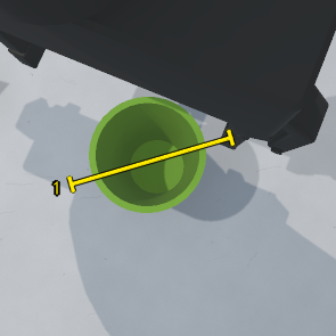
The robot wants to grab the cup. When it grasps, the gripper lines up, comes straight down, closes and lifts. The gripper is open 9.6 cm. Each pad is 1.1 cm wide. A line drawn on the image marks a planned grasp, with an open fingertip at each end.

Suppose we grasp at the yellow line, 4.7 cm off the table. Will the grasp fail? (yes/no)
no
